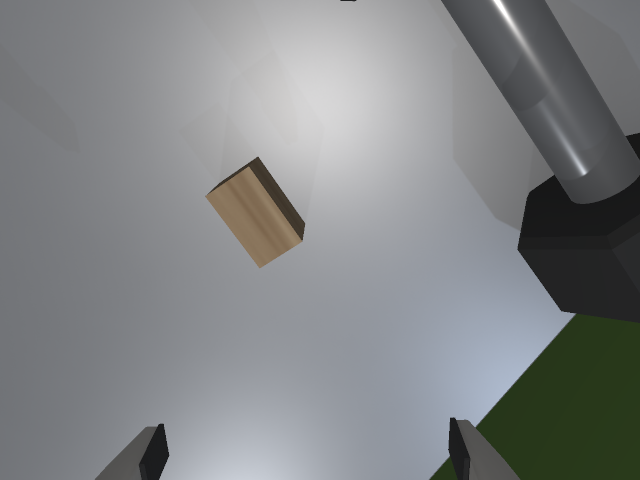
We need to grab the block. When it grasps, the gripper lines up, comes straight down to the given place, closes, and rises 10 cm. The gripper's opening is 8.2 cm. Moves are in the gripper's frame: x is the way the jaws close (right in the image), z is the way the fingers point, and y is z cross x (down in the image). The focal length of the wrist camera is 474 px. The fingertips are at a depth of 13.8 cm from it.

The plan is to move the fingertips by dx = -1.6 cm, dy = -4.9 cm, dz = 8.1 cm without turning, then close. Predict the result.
It's held firmly, and lifts cleanly.

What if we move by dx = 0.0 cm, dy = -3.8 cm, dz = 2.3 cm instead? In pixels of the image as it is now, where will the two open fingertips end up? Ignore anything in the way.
[173, 289] and [436, 281]

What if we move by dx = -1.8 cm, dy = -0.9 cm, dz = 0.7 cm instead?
[111, 398] and [383, 391]
